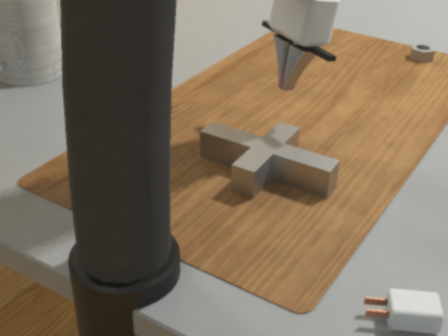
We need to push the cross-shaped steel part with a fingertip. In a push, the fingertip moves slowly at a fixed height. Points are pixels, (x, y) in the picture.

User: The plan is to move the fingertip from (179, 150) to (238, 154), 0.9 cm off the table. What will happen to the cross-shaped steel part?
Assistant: It slides, and turns clockwise by about 15° (seen from above).
